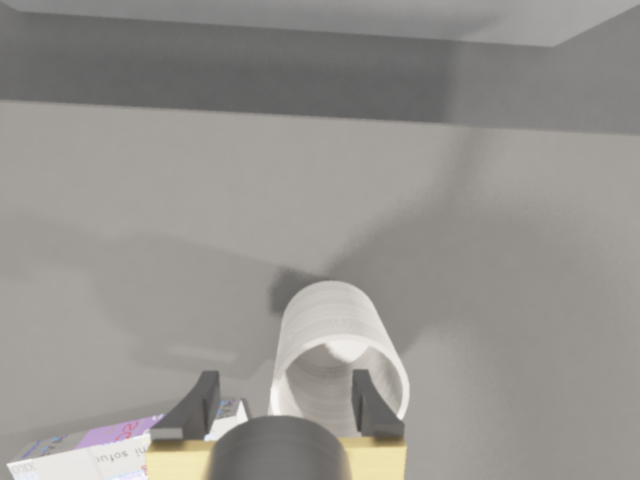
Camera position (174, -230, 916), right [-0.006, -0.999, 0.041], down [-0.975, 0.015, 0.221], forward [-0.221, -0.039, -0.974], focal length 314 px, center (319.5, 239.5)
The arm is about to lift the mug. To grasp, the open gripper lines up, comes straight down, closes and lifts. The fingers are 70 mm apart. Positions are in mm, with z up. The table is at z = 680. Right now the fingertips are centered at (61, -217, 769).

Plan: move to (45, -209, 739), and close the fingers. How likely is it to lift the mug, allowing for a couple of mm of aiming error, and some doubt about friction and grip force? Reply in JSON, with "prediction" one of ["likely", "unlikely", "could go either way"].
{"prediction": "likely"}

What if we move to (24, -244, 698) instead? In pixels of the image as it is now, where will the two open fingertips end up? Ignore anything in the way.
(282, 366) and (371, 365)

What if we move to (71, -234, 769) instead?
(251, 369) and (383, 368)
